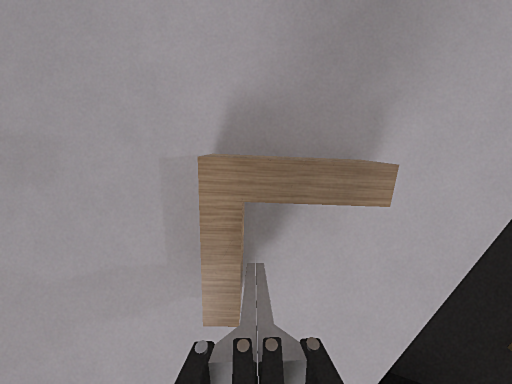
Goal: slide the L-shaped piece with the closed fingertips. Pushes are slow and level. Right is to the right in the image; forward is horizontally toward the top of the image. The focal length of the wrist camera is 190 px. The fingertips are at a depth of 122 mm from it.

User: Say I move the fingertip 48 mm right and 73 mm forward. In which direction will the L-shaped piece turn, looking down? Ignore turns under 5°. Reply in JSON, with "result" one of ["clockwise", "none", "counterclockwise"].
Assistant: {"result": "counterclockwise"}
